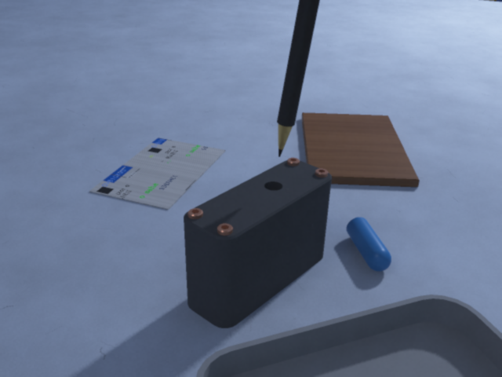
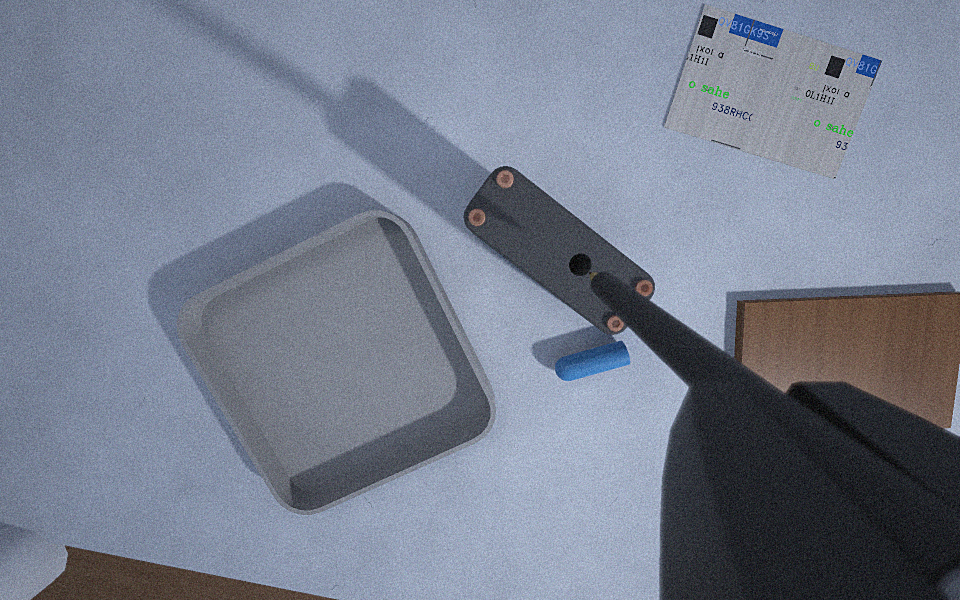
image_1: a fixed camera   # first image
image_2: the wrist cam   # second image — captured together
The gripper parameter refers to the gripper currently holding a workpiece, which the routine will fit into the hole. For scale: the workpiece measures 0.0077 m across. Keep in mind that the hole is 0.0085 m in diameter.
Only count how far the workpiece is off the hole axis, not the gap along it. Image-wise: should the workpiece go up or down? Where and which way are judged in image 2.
Up

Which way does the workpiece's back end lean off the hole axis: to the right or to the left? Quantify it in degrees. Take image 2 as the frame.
Left, 1 degree

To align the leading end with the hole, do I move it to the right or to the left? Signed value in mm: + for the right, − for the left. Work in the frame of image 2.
+0.3

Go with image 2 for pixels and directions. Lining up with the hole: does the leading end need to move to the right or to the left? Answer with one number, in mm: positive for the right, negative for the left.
+0.3

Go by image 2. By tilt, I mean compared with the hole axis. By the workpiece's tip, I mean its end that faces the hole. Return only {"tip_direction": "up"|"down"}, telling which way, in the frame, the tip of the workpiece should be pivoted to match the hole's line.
{"tip_direction": "down"}

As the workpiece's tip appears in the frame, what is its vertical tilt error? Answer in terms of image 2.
Tip tilted up
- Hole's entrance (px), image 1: [273, 185]
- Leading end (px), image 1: [279, 156]
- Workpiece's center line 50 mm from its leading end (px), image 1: [301, 44]
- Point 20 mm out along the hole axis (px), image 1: [275, 145]
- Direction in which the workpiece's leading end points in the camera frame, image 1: [-0.14, 0.84, 0.52]
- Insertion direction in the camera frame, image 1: [-0.02, 0.87, 0.50]
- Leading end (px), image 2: [590, 273]
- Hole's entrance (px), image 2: [580, 264]
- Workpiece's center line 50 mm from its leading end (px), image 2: [646, 319]
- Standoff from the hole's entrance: 15.1 mm
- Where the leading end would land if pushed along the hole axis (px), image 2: [579, 270]
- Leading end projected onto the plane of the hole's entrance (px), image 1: [277, 186]

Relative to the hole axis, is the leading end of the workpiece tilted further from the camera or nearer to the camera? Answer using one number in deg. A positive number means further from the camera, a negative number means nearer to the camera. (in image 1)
+1
